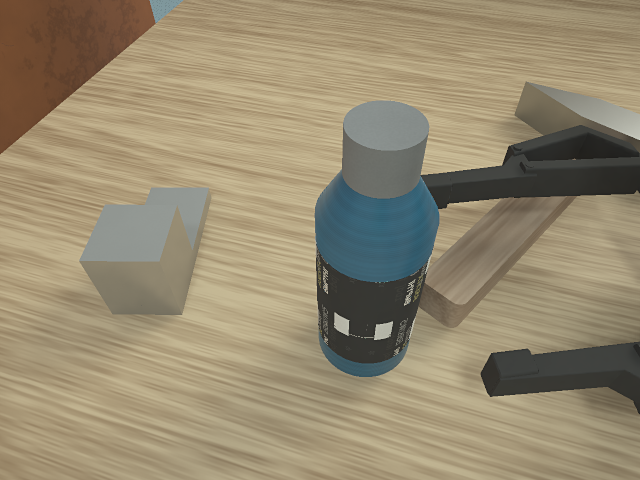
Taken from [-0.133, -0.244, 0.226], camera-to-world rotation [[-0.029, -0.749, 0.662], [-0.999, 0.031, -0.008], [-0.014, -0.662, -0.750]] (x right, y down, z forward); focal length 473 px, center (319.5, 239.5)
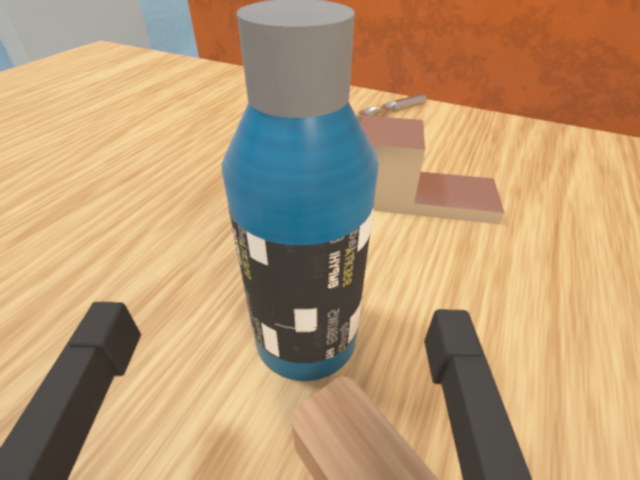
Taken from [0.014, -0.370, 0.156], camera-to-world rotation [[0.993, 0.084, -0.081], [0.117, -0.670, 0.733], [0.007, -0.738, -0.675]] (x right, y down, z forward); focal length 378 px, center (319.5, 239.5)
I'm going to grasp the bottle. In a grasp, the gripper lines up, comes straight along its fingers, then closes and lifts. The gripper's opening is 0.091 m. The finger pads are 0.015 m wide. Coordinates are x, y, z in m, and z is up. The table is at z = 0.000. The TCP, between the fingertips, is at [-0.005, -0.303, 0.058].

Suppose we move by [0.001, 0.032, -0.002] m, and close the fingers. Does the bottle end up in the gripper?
Yes

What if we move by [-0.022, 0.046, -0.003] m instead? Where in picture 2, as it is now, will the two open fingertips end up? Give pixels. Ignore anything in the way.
[140, 226] and [362, 231]

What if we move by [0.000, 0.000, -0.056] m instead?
[178, 400] and [400, 406]
